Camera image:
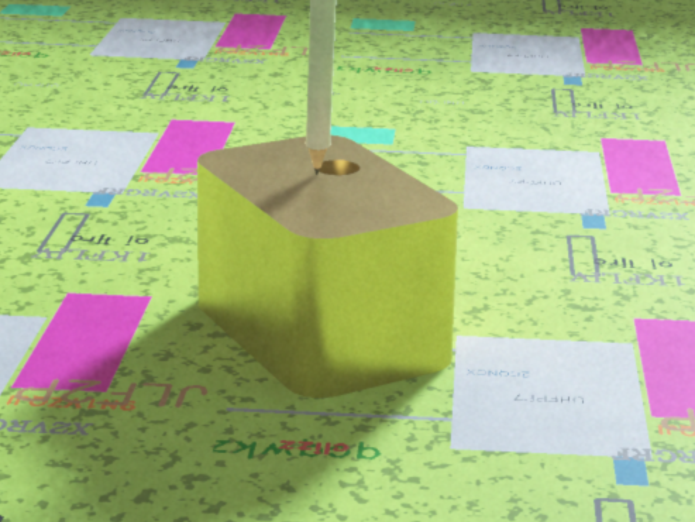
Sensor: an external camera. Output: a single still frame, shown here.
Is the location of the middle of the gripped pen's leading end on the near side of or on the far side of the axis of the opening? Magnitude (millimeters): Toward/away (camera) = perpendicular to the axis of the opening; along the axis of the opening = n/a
Near side, 6.8 mm

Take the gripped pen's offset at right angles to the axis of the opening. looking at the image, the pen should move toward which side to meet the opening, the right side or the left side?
the right side

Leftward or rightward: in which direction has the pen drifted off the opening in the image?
Leftward

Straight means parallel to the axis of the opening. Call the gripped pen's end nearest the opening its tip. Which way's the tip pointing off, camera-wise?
Away from the camera.

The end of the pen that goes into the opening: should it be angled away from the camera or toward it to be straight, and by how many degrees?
Toward the camera, 9°
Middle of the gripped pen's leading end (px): (316, 174)
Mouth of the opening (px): (337, 167)
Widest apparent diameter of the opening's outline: 46 px
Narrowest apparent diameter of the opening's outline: 15 px
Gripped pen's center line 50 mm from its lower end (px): (322, 26)
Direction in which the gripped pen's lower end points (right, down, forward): [-0.06, 0.91, 0.42]

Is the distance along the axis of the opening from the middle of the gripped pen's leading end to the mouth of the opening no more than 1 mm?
Yes
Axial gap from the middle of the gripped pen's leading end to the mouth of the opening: 0.2 mm
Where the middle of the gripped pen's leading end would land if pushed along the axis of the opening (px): (316, 174)
